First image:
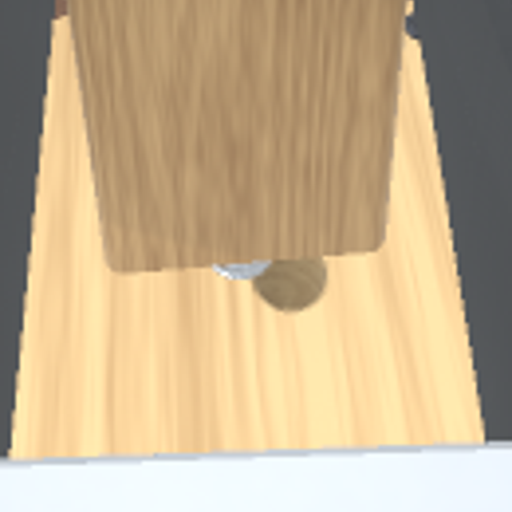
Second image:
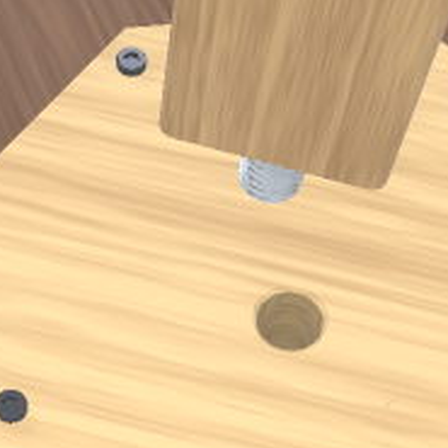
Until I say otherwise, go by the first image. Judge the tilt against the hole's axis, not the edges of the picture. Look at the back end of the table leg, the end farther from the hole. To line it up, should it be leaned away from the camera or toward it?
Toward it
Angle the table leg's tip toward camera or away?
away
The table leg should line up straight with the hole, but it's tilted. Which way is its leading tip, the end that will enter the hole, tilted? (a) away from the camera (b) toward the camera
b
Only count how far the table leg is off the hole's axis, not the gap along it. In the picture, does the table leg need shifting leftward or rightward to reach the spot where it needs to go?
It needs shifting rightward.
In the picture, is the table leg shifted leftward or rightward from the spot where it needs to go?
It's shifted leftward.
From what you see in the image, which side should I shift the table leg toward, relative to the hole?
The right
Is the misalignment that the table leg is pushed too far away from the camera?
No
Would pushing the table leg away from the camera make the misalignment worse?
No
